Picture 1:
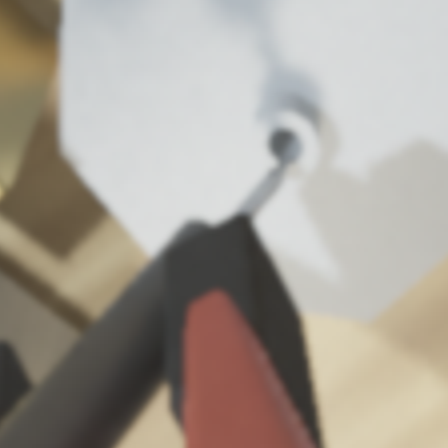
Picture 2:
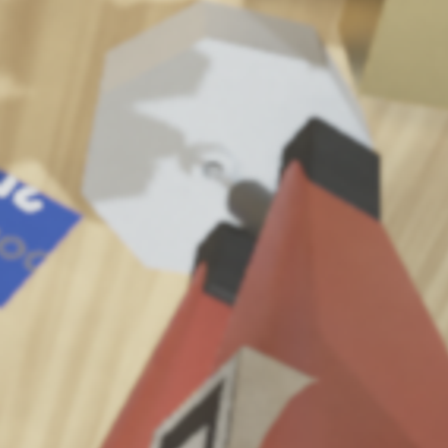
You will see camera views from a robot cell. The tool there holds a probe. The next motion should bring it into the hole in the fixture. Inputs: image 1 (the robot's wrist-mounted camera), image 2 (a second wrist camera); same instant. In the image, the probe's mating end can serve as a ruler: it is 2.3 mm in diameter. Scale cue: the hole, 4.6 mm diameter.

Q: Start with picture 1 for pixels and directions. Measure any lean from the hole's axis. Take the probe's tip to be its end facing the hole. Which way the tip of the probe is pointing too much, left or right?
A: It points too much to the right.
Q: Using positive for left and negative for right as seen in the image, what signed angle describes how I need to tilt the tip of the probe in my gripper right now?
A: 25°
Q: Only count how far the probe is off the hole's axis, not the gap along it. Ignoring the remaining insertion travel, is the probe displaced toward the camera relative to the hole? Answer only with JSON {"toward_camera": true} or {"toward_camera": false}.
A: {"toward_camera": false}
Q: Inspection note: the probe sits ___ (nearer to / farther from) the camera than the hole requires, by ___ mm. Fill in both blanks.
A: Farther from, 1.7 mm
